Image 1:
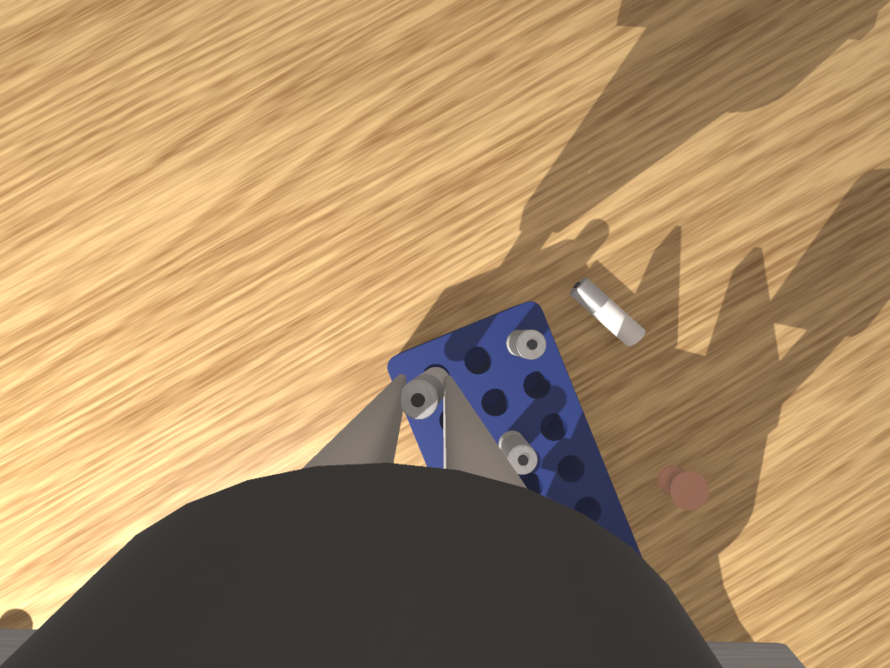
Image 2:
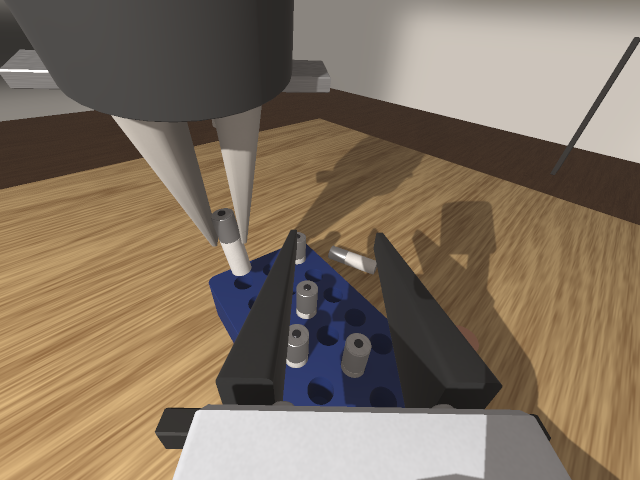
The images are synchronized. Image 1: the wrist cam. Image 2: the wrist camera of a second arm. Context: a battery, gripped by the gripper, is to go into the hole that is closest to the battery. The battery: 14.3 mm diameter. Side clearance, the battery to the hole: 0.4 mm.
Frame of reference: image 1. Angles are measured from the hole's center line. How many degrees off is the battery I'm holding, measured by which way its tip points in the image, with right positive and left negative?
7°
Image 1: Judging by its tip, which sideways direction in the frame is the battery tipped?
Right
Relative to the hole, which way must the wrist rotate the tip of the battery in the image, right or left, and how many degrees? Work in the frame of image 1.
Left, 7 degrees
